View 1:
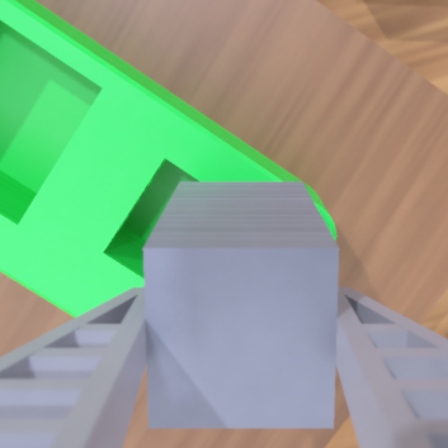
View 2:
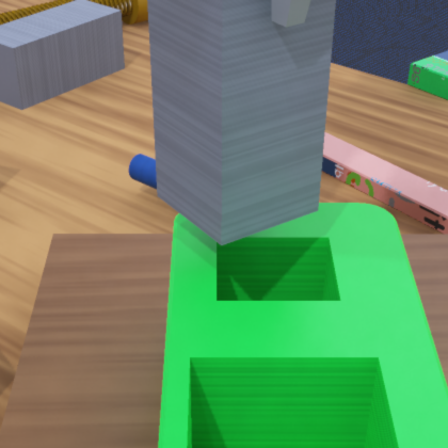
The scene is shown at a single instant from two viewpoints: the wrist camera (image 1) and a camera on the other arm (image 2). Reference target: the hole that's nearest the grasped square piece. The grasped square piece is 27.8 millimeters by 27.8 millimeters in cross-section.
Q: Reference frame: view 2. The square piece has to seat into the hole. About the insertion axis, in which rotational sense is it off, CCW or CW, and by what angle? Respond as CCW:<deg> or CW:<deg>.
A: CCW:34

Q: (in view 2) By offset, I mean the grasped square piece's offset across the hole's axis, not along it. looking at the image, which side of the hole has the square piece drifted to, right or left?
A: left

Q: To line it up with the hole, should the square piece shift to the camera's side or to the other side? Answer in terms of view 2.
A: the camera's side

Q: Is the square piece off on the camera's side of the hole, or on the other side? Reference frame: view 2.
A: the other side

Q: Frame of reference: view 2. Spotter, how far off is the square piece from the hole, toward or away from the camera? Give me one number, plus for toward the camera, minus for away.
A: -10.6 mm
